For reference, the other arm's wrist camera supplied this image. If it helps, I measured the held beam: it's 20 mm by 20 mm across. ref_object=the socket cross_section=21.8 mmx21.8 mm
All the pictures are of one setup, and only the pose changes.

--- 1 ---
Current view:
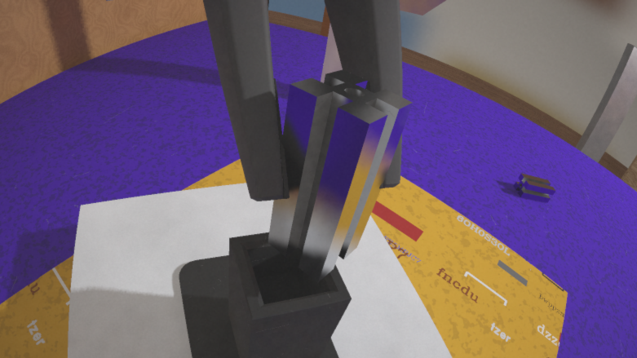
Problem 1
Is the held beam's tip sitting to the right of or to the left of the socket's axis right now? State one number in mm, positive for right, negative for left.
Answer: 6
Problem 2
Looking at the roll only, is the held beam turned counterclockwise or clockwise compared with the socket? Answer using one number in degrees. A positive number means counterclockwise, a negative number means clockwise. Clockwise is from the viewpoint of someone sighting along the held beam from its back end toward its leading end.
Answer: 30
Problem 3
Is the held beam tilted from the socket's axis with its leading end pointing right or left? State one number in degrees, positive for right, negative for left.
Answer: 0
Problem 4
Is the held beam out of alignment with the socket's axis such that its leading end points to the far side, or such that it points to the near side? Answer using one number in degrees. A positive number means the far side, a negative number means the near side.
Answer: 0
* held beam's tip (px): (313, 245)
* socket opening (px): (288, 266)
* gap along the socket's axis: 9 mm

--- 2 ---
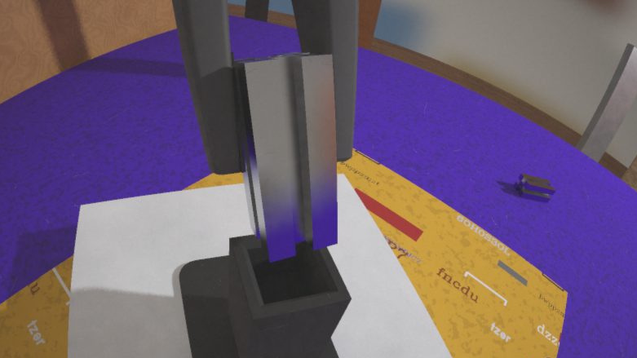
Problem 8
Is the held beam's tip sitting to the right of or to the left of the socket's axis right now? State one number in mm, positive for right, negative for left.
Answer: -1
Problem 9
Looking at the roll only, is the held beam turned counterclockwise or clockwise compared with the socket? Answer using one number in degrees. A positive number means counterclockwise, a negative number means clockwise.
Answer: 2
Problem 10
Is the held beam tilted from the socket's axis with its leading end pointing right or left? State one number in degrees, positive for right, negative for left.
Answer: 14
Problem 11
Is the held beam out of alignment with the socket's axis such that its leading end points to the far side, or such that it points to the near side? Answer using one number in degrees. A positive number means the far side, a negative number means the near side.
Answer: -13
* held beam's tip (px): (291, 235)
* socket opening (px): (288, 266)
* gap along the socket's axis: 13 mm

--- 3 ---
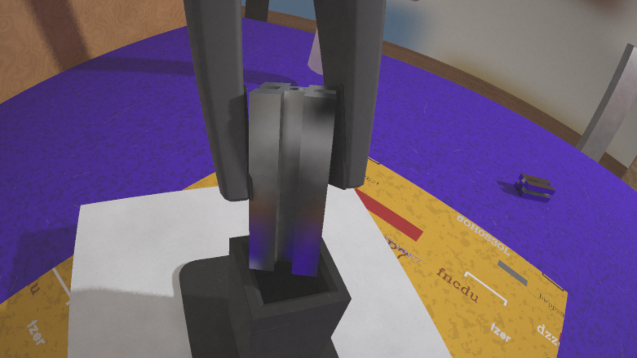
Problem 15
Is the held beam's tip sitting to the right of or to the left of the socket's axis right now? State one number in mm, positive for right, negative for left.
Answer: -1
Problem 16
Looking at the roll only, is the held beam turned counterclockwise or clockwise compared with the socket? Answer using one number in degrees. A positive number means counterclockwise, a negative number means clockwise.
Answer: -27
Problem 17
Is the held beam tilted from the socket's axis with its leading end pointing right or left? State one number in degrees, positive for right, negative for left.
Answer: 7
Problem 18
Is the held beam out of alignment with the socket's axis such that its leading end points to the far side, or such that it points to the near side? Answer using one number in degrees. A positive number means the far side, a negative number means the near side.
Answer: -14
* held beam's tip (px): (287, 253)
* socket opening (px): (288, 266)
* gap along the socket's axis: 4 mm

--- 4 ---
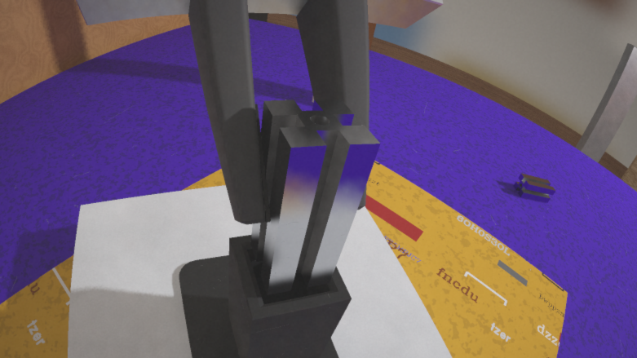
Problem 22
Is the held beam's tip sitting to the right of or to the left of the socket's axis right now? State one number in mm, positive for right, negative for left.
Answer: 0
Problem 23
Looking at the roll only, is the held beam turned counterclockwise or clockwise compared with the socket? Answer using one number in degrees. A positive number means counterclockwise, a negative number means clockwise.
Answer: 0
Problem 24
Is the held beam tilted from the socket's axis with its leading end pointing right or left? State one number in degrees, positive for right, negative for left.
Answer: 0
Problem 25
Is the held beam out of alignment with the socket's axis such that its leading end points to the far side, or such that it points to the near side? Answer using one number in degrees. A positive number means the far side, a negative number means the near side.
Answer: 0
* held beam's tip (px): (289, 263)
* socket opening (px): (288, 266)
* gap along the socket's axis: 2 mm

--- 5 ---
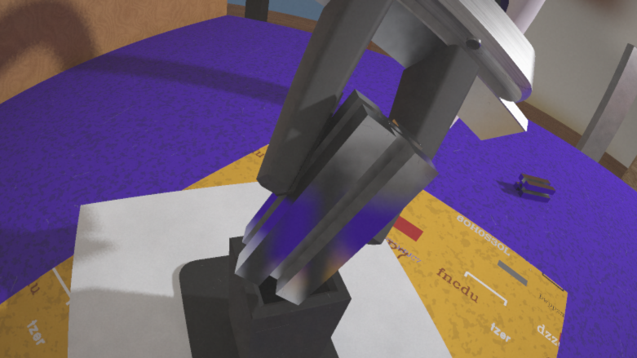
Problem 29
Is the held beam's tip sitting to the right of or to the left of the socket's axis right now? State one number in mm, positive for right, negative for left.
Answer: -5
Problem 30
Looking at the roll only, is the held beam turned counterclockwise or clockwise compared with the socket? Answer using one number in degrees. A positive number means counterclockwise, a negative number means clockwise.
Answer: -24
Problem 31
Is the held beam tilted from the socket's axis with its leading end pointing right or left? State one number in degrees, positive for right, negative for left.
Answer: -26
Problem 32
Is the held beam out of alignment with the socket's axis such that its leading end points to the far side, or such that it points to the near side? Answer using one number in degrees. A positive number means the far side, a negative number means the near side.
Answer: -10
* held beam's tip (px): (270, 264)
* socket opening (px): (288, 266)
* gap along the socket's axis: 10 mm

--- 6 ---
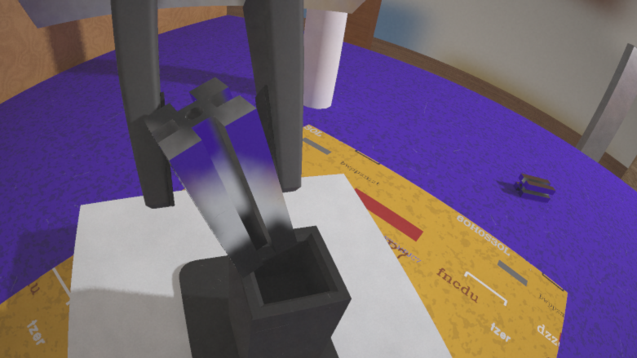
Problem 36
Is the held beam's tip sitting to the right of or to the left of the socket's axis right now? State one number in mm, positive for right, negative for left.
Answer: -12
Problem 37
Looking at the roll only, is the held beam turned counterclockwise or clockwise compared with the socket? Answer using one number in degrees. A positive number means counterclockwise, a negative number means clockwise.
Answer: 16
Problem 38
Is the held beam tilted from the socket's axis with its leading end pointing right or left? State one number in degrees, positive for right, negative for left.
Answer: 17
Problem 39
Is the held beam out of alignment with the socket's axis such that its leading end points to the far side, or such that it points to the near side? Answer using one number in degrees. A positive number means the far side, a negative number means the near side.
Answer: 11
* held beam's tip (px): (254, 238)
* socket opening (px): (288, 266)
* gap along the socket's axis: 5 mm

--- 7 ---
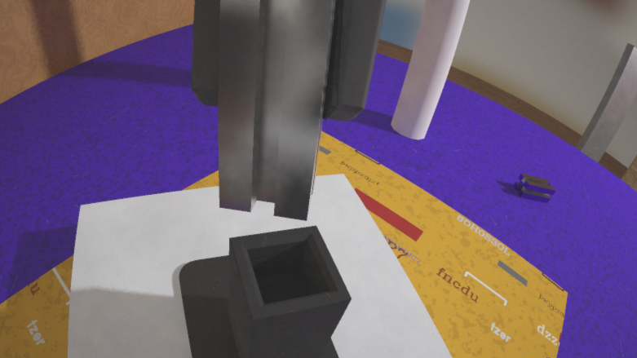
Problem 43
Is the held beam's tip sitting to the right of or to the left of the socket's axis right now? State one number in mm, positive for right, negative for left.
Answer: -8
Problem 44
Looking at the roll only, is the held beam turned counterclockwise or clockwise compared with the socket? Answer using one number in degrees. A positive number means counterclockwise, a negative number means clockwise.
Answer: -28
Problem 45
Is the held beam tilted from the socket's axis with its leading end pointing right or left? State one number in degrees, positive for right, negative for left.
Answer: 4
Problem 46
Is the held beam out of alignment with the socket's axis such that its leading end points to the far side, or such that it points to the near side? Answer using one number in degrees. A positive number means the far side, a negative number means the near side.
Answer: -12
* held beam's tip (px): (271, 193)
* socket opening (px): (288, 266)
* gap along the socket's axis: 32 mm

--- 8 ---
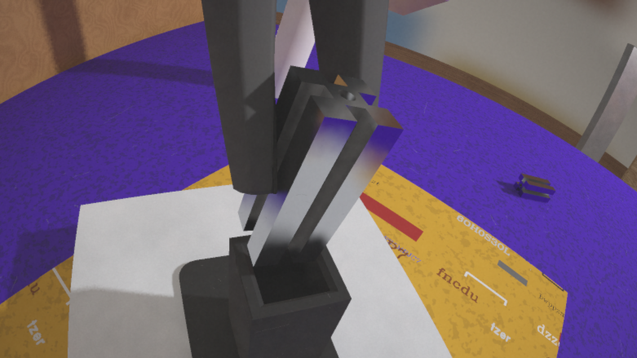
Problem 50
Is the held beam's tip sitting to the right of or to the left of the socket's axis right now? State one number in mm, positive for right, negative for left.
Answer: -6
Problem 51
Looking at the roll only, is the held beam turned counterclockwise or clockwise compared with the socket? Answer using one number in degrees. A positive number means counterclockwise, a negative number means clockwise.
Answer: 1
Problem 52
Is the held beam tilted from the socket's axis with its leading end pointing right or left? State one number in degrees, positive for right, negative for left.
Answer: -12
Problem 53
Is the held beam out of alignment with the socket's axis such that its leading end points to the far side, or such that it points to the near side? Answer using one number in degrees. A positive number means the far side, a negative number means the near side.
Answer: 2
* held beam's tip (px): (275, 236)
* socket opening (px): (288, 266)
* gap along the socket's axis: 9 mm
